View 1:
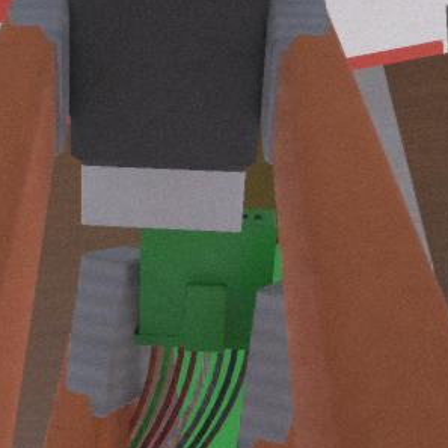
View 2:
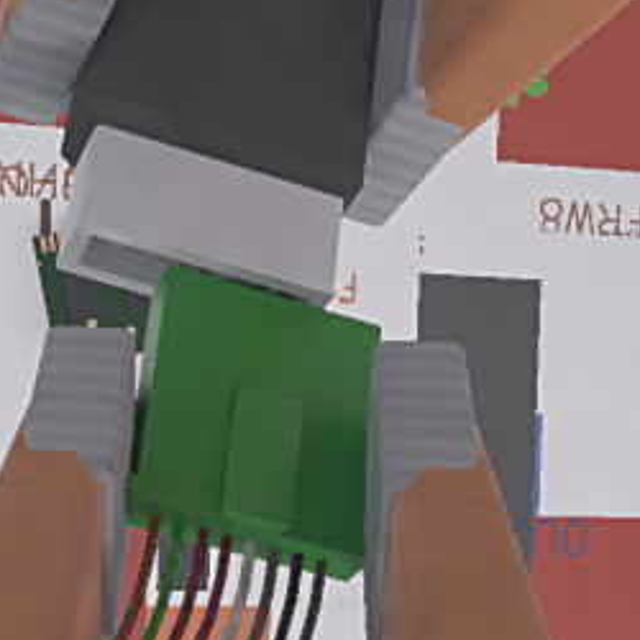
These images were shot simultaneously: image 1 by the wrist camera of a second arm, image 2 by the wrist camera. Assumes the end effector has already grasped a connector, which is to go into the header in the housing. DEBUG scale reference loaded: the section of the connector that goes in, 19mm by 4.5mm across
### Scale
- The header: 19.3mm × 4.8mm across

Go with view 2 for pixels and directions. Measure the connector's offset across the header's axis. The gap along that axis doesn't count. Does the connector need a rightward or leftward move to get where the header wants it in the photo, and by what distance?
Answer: Leftward, 6.4 mm
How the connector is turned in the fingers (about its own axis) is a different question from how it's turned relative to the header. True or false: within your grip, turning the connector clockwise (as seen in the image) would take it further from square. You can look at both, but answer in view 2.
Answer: True
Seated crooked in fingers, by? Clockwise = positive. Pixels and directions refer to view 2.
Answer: +19.1°
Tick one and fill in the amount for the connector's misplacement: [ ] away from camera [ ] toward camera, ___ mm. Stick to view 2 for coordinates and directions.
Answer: Away from camera, 1.9 mm
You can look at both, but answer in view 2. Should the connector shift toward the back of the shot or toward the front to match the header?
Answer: Toward the front
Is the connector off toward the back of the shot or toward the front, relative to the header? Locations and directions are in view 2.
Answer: Toward the back
